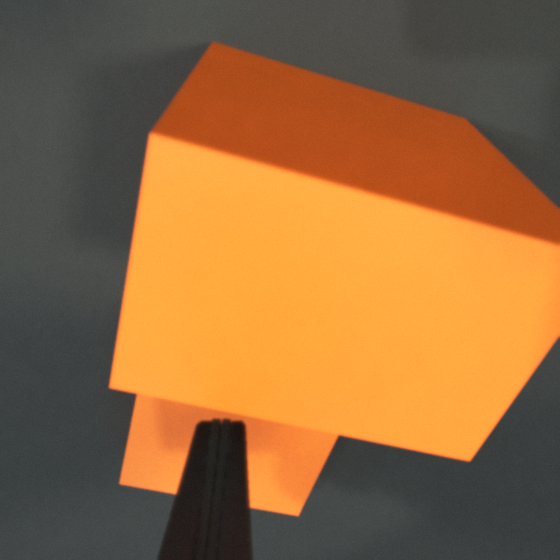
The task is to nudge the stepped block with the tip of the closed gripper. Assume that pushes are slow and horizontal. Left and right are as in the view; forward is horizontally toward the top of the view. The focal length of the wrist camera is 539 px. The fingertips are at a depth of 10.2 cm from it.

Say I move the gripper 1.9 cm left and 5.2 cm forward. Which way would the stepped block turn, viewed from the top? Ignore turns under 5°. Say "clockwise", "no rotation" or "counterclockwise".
clockwise
